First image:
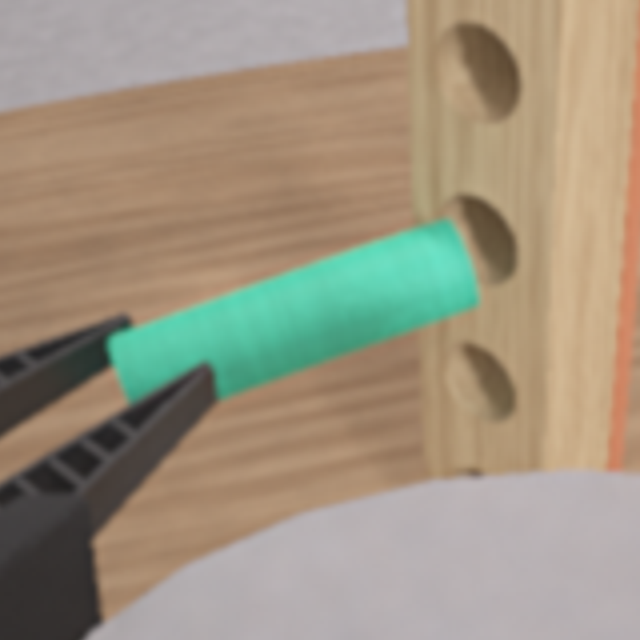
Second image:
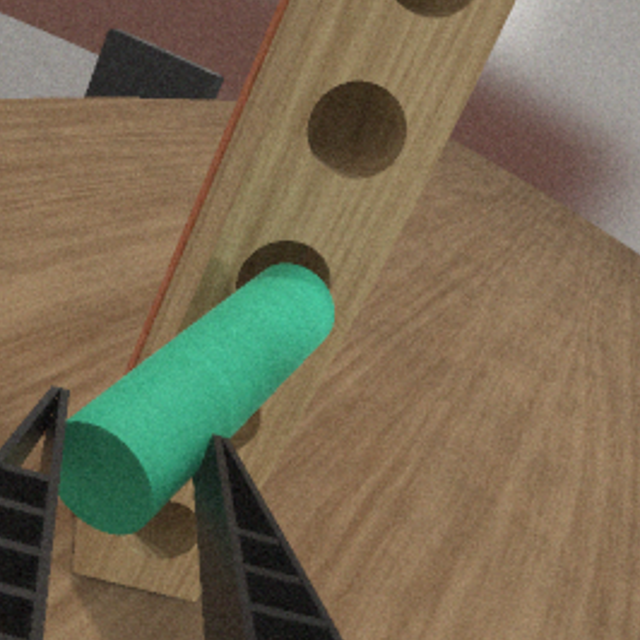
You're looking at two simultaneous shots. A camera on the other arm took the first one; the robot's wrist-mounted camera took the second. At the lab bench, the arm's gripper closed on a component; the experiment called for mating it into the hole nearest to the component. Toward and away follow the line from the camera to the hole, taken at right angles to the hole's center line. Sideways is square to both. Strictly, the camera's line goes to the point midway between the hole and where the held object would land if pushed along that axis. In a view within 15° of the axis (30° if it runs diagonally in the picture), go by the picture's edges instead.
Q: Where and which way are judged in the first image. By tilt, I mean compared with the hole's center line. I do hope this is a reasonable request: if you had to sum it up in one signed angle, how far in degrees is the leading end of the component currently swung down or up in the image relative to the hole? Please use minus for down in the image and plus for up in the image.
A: -15°
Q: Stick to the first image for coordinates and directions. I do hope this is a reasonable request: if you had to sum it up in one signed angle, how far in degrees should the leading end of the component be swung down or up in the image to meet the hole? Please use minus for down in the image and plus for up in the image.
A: +15°
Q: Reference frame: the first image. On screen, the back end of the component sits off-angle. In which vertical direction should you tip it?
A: Down
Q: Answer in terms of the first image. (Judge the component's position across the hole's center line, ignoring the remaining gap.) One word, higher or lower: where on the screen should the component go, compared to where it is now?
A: higher
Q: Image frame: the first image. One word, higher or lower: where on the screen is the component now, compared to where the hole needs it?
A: lower
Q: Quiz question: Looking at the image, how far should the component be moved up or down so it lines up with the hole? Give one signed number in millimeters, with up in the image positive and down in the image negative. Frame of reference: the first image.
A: +2.2 mm
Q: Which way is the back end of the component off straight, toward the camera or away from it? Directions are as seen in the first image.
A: Away from the camera, by 30°.
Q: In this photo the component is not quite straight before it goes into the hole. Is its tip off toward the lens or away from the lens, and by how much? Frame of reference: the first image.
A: Toward the lens, 30°
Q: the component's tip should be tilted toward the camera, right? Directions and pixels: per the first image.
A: no
